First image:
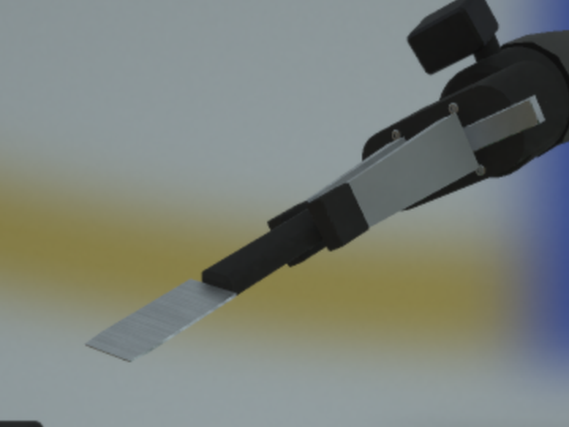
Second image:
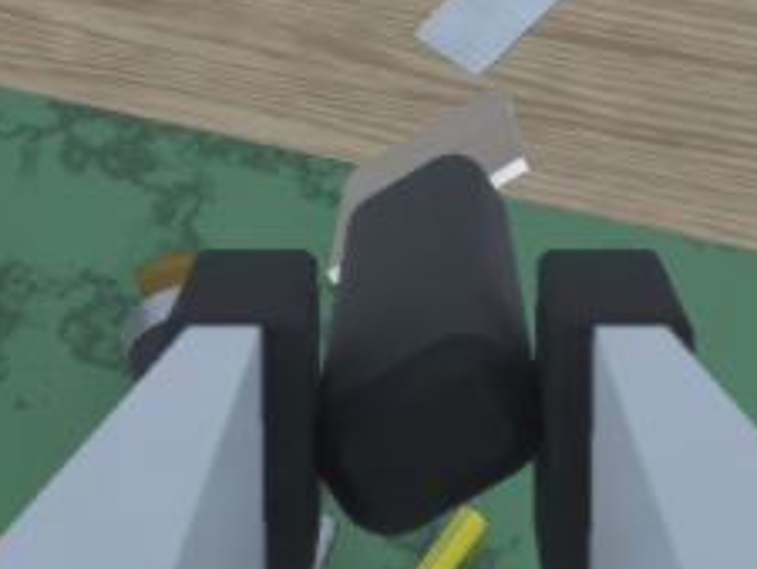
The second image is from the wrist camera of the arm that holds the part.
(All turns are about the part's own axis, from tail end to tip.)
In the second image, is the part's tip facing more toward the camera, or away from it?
away
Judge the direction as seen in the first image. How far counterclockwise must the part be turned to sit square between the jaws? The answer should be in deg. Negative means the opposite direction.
+31
